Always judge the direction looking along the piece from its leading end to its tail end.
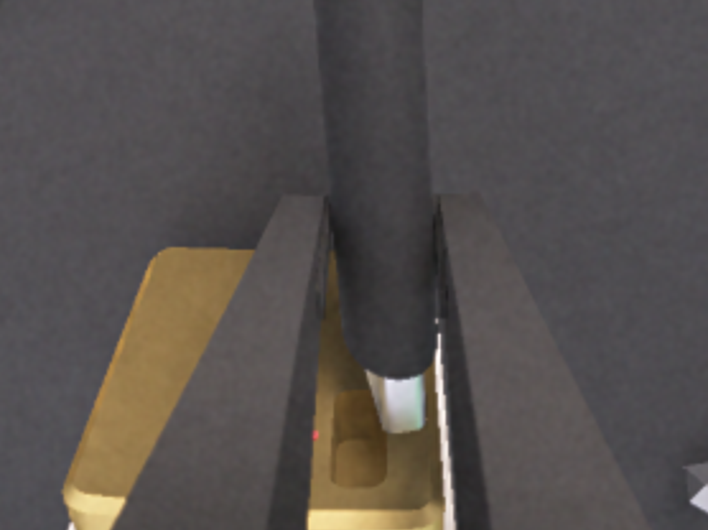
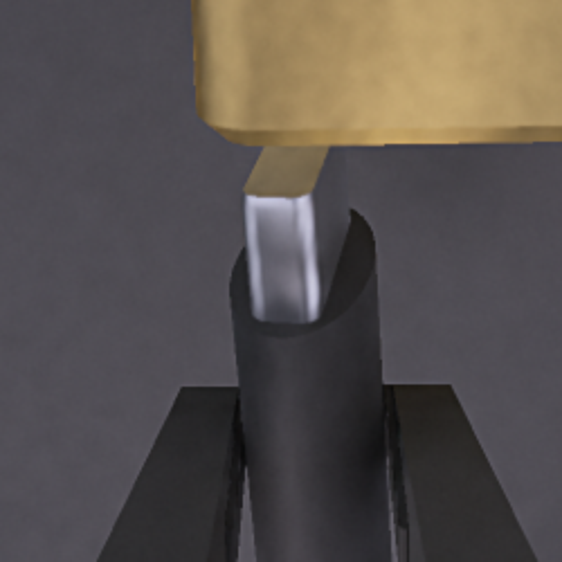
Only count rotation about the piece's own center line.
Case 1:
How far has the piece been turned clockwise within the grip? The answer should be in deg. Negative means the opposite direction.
10.5
